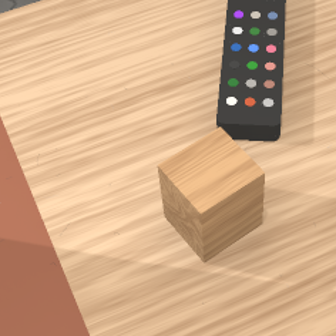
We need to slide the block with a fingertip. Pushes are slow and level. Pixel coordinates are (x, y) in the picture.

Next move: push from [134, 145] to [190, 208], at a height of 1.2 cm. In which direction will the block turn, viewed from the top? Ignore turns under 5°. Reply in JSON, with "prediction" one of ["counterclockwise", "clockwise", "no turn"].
{"prediction": "counterclockwise"}
